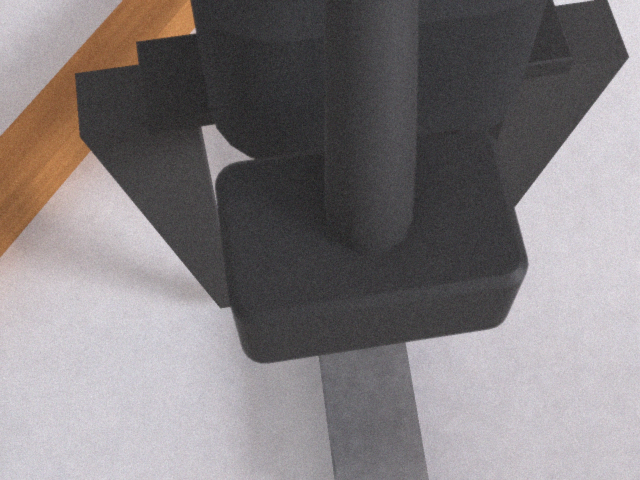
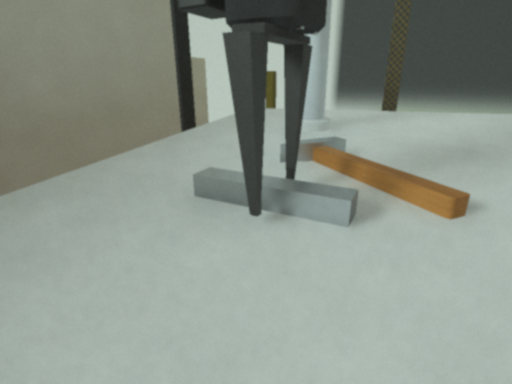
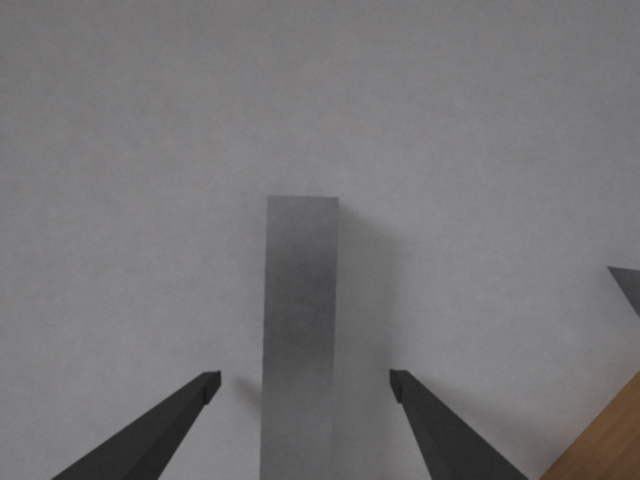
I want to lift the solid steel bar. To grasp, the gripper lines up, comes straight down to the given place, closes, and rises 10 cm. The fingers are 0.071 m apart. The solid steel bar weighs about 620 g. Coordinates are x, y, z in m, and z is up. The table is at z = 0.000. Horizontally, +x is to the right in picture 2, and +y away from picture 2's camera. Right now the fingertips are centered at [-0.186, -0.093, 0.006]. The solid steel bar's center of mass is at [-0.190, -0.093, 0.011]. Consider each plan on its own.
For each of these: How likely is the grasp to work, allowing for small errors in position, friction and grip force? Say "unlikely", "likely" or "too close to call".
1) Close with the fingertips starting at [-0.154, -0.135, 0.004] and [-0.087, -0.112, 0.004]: unlikely
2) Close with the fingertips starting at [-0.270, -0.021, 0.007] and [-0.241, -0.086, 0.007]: unlikely
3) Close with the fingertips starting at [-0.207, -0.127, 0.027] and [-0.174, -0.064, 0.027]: unlikely
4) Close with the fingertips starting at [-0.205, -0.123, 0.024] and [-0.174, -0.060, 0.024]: unlikely
